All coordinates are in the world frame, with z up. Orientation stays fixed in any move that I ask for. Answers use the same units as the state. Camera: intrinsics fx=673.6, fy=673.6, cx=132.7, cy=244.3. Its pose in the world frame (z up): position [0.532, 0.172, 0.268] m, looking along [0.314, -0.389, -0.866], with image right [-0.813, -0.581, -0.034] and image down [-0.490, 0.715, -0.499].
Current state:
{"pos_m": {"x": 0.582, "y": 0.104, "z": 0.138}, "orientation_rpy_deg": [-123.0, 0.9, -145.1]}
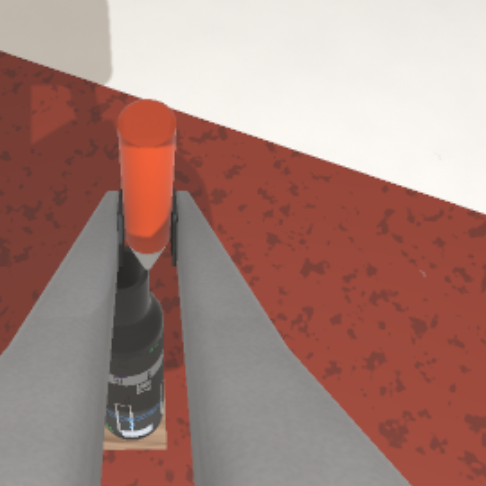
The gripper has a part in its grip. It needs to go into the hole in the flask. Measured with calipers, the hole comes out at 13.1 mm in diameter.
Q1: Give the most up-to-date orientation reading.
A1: [-123.0, 0.9, -145.1]
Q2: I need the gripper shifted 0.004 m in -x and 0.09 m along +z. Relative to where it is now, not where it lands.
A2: {"x": -0.004, "y": 0.000, "z": 0.090}
